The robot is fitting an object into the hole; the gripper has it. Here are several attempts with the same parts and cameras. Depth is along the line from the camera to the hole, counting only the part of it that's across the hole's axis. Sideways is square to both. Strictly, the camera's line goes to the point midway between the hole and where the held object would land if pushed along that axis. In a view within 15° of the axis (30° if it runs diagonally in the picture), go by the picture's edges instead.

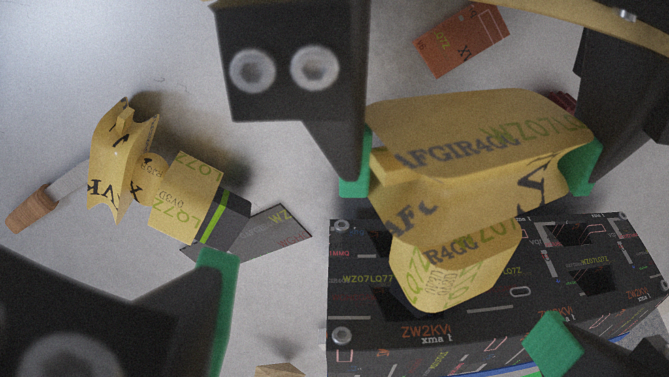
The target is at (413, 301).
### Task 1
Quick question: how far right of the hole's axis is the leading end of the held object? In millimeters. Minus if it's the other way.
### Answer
+6

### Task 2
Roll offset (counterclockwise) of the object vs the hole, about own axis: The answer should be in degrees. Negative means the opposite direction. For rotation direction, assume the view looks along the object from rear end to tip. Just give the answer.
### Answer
+19

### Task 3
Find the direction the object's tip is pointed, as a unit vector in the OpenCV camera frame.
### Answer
[0.01, 0.76, 0.65]

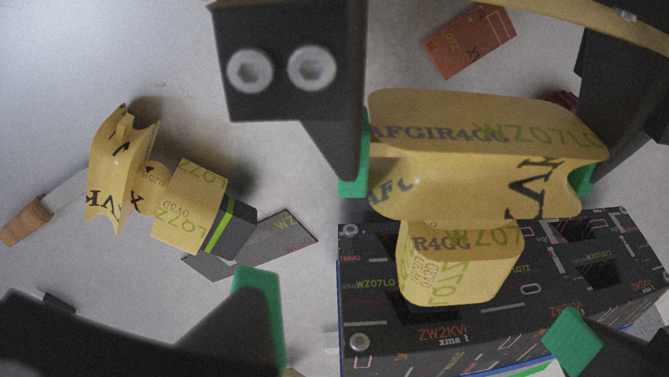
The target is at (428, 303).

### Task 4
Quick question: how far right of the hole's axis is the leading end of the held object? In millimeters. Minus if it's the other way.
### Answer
+1

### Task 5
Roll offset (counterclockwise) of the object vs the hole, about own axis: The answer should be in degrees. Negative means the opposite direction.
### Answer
-3

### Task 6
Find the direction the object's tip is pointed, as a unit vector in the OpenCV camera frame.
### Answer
[0.02, 0.77, 0.64]

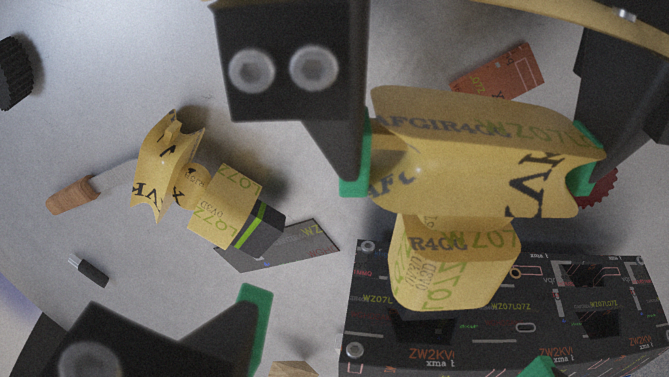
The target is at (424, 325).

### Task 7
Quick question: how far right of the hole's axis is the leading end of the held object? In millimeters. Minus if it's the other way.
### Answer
-3

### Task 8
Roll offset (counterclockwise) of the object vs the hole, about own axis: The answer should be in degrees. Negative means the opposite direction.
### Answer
+8

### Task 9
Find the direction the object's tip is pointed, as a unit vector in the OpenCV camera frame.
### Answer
[-0.05, 0.80, 0.60]

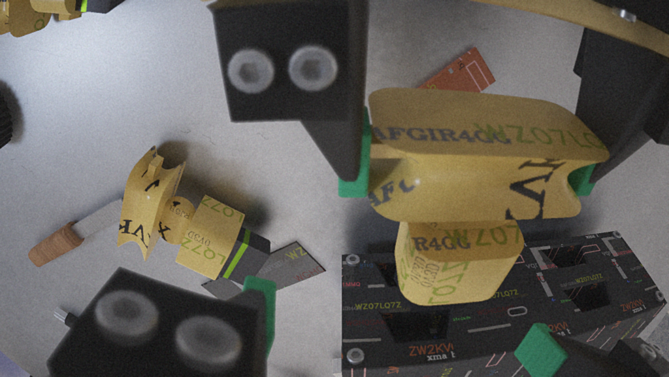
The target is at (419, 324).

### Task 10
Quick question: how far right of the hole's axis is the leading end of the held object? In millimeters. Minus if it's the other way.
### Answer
+3

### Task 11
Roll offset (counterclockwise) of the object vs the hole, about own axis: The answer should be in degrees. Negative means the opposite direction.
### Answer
0

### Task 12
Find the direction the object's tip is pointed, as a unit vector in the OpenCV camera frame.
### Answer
[0.01, 0.76, 0.65]

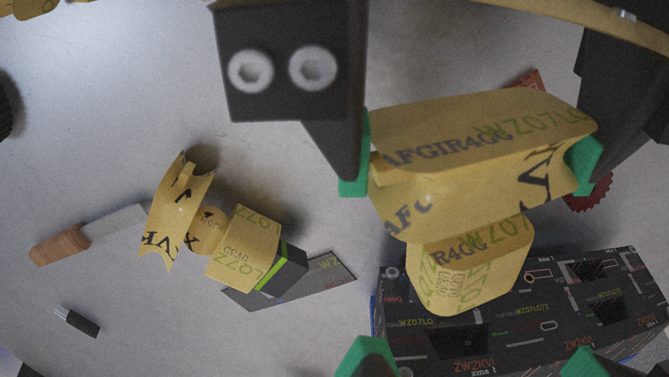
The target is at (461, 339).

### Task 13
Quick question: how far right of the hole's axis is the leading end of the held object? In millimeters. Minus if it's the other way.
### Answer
-11

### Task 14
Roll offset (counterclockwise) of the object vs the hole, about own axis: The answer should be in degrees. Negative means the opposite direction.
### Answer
+14

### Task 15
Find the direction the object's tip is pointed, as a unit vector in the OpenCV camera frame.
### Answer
[0.12, 0.79, 0.60]
